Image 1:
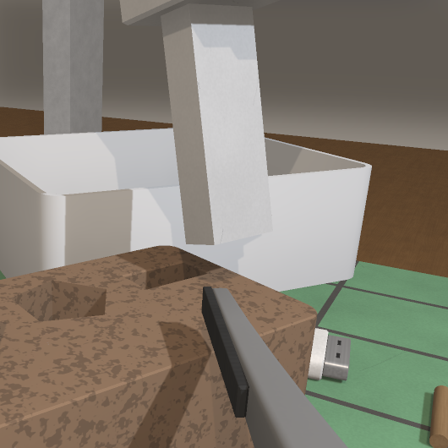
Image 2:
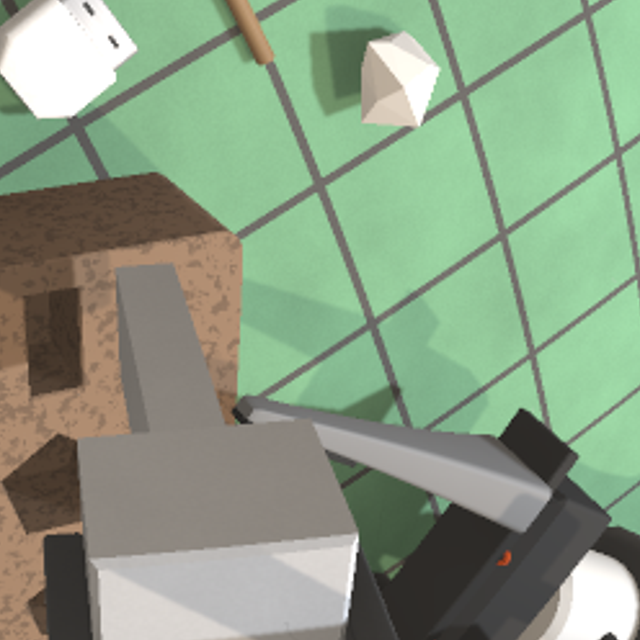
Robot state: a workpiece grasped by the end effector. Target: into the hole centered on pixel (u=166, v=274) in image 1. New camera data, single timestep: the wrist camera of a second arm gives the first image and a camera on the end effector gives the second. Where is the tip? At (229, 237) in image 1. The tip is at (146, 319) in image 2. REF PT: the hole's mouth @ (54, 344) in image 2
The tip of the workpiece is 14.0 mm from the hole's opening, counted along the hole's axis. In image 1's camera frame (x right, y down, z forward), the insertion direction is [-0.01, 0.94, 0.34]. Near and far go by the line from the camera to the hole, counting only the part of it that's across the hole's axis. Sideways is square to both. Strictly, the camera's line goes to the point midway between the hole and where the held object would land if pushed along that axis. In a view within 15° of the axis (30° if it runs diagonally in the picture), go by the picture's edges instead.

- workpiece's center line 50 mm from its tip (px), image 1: (211, 56)
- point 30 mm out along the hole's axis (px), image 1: (172, 175)
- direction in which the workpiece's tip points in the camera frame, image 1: [0.13, 0.98, 0.13]
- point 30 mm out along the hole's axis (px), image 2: (103, 419)
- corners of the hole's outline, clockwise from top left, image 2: (24, 298), (78, 288), (82, 388), (30, 398)
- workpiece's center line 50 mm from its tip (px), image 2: (182, 469)
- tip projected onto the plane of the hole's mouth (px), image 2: (120, 289)
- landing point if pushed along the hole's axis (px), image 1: (225, 283)
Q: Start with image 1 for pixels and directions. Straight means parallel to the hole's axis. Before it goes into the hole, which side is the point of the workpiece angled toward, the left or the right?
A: It's angled toward the right.
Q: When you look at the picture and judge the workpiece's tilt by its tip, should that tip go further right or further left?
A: The tip should go further left.
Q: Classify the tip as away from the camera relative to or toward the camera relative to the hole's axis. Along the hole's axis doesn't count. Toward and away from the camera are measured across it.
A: toward
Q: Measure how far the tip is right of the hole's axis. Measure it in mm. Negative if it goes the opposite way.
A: +17
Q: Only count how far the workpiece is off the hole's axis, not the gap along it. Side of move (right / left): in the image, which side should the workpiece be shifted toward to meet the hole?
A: Left
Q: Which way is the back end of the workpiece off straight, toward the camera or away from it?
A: Away from the camera, by 11°.
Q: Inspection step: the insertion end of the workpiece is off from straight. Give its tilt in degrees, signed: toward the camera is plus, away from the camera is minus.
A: 11°
